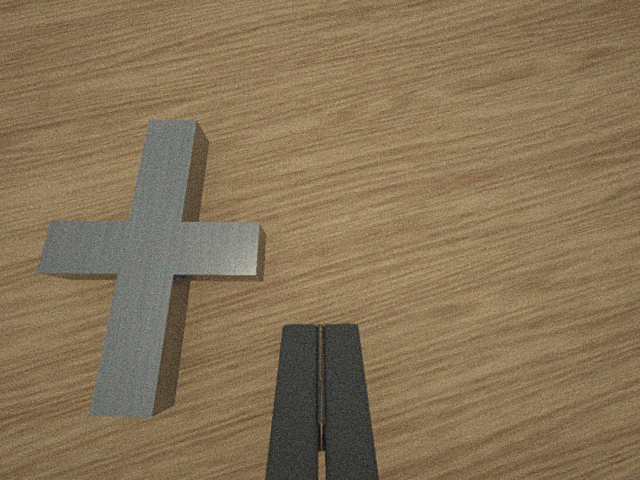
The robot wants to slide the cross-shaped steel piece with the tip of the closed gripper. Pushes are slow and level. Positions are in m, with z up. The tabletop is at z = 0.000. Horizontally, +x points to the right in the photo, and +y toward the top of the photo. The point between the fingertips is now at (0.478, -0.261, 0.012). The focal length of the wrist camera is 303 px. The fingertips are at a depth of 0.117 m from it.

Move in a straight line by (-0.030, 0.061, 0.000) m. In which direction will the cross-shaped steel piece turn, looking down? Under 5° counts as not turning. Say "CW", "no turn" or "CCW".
CCW
